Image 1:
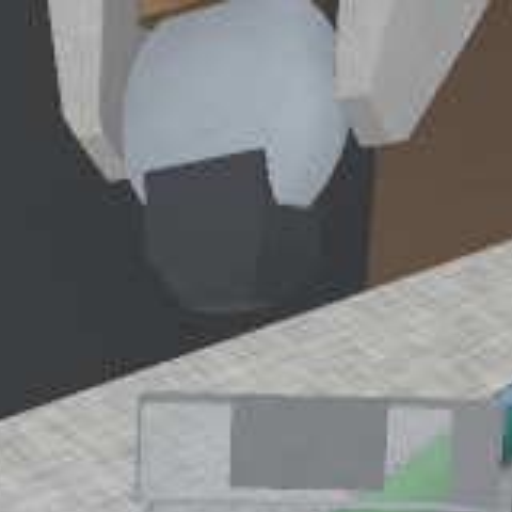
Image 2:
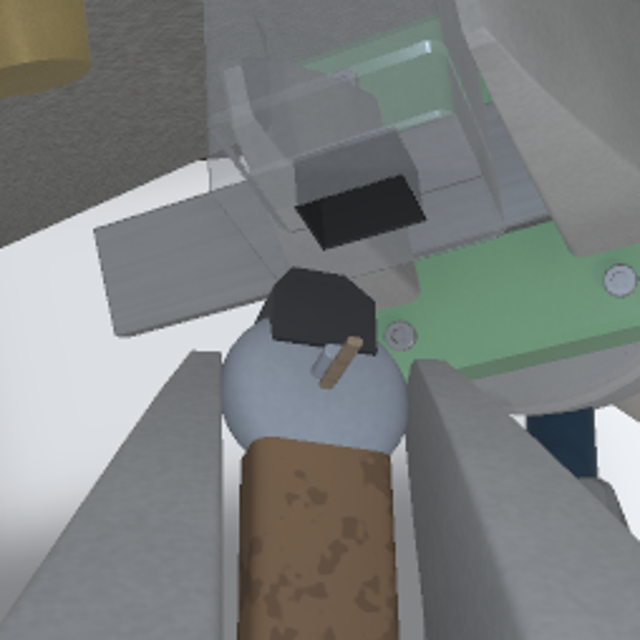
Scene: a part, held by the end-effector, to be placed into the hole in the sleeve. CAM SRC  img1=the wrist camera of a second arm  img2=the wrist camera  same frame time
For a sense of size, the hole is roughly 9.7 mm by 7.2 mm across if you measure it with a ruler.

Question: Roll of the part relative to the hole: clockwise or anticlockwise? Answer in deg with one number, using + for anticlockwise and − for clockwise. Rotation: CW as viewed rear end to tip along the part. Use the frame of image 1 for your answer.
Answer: -39
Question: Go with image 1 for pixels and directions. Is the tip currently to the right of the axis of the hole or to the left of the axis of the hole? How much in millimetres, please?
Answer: 5 mm left
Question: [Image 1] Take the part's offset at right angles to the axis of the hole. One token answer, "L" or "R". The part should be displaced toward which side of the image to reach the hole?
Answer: R
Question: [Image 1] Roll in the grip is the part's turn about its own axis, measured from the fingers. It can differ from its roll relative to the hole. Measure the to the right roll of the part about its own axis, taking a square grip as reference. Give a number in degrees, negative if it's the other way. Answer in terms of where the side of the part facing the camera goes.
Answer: -12
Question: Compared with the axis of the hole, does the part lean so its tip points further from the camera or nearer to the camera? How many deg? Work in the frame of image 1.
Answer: 2° nearer
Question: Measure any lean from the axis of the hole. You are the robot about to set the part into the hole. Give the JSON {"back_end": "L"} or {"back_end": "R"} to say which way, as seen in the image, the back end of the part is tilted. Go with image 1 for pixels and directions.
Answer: {"back_end": "L"}
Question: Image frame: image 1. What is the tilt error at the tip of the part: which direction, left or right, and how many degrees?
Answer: Right, 3°
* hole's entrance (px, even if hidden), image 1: [307, 401]
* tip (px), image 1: [233, 307]
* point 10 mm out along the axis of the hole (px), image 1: [314, 243]
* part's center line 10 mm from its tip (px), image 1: [231, 147]
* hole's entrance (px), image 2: [361, 213]
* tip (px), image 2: [312, 281]
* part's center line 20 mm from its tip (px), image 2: [315, 480]
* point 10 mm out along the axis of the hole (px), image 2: [370, 305]
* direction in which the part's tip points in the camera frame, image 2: [0.04, -0.88, 0.48]
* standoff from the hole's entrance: 6 mm
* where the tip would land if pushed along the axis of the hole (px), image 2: [308, 229]
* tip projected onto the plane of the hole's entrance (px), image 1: [230, 399]
